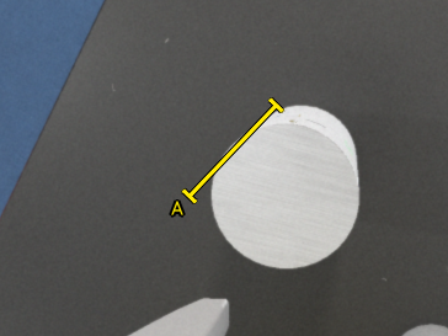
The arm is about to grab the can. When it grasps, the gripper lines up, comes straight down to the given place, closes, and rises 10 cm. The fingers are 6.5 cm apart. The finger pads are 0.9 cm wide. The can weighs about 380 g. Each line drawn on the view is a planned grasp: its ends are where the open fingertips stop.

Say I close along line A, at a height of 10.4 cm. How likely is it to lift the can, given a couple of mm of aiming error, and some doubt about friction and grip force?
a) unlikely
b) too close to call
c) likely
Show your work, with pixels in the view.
Open fingertips: (189, 196) and (276, 105)
Way in: clear.
The fingers overlap it by 0.6 cm from their tips.
They meet a corner or a slope.
That's too steep for friction to hold.
Answer: a
